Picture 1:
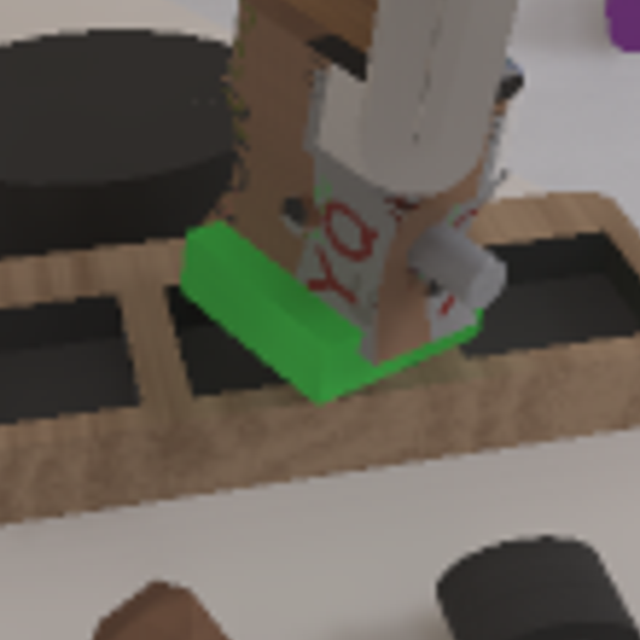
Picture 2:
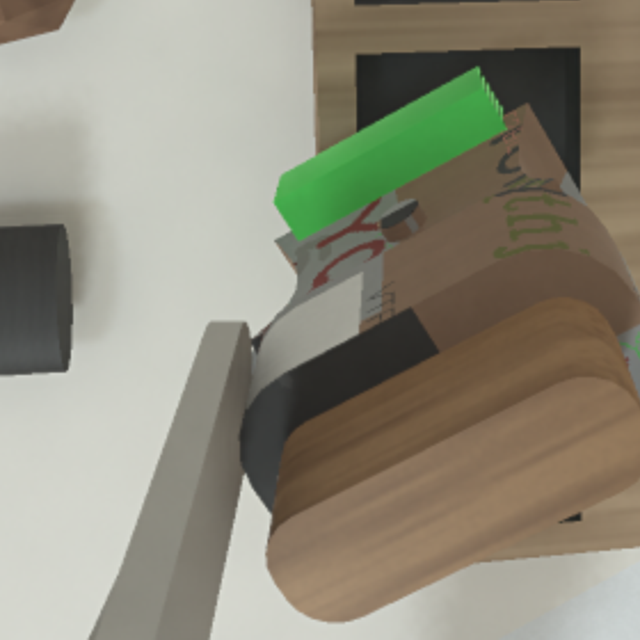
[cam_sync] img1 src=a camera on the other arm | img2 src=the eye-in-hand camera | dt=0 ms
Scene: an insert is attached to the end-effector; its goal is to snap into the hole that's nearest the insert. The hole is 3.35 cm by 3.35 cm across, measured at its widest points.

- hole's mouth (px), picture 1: [286, 325]
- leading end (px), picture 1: [328, 317]
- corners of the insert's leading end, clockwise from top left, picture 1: [186, 295], [337, 240], [468, 340], [317, 405]
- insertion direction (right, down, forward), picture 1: [0.01, 0.88, 0.47]
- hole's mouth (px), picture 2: [470, 162]
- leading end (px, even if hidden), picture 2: [433, 207]
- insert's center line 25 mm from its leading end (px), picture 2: [440, 294]
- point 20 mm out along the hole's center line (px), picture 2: [501, 197]
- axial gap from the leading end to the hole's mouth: 4 mm
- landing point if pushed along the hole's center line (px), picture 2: [429, 200]
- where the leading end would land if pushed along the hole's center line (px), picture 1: [329, 340]
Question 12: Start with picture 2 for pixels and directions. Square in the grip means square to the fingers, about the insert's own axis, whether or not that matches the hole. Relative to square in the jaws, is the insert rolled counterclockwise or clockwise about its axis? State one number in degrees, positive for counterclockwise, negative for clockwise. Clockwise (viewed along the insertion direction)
+30
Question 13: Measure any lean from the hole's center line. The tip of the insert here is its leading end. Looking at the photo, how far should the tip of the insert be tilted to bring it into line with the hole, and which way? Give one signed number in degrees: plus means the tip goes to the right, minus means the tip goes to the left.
-7°
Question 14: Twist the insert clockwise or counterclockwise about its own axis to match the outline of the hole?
clockwise
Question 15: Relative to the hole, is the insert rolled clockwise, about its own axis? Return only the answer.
no
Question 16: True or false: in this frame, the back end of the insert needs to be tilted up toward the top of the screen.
True
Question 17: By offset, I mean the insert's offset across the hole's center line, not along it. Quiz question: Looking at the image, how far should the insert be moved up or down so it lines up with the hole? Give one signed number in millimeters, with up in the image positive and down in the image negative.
+5 mm
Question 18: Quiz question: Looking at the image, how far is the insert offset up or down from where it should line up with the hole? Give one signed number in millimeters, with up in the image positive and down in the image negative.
-5 mm
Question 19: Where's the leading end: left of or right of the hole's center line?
left
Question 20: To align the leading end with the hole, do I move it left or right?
right
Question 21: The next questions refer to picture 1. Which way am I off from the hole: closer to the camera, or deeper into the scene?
Closer to the camera.
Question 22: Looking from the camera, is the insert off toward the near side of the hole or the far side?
Near side
